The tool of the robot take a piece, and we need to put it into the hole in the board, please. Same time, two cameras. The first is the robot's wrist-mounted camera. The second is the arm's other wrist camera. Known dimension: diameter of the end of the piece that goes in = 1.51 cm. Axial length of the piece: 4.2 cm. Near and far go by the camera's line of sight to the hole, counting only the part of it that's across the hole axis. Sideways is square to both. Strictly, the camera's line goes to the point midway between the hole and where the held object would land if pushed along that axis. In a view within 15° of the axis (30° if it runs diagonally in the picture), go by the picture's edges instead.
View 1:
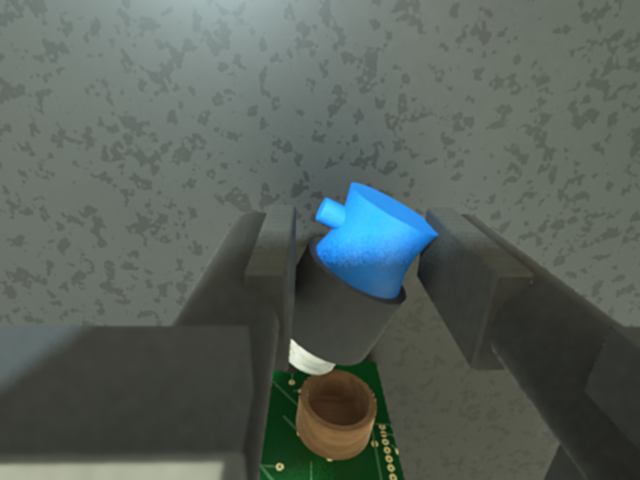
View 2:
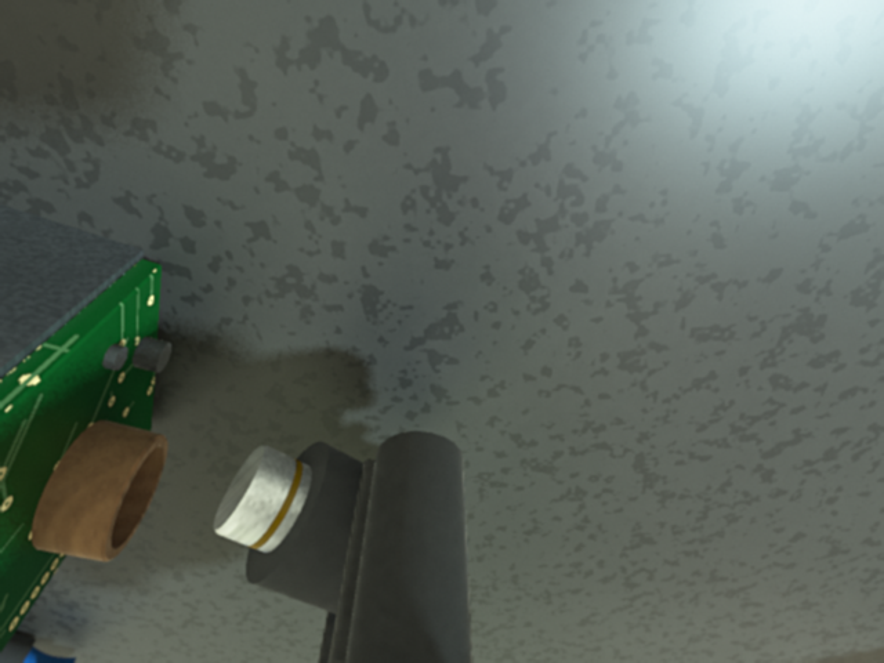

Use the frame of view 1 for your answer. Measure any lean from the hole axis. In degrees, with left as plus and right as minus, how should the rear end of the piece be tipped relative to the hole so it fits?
+18.7°
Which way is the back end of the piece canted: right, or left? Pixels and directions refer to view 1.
It's canted right.
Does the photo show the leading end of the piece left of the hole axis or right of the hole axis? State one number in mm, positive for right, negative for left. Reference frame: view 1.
-10.3
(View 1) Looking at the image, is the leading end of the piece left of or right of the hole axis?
Left
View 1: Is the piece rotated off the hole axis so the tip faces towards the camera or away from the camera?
Towards
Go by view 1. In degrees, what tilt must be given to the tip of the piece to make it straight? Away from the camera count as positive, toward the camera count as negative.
+3.7°
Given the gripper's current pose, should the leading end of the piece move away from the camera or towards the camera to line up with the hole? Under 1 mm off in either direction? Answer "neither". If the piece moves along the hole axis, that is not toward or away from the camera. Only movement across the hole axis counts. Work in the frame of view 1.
Away
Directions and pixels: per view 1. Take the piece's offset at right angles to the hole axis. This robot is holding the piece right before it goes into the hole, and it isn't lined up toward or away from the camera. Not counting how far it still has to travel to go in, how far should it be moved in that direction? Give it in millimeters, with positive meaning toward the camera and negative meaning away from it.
-2.9 mm
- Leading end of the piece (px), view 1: (306,351)
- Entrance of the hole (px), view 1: (338,397)
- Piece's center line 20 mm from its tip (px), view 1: (345,288)
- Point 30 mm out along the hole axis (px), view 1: (358,304)
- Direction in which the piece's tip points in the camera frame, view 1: [-0.45, 0.83, 0.34]
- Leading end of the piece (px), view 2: (239,485)
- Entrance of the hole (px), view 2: (139,495)
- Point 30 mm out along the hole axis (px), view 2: (311,532)
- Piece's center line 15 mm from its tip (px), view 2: (316,520)
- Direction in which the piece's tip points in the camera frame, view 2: [-0.76, -0.53, -0.38]
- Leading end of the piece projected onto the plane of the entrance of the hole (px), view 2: (137,462)
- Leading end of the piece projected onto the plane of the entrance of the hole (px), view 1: (299,397)
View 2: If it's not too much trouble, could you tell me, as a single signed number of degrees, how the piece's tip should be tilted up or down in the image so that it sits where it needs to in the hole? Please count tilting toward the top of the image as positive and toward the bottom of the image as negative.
-9.8°
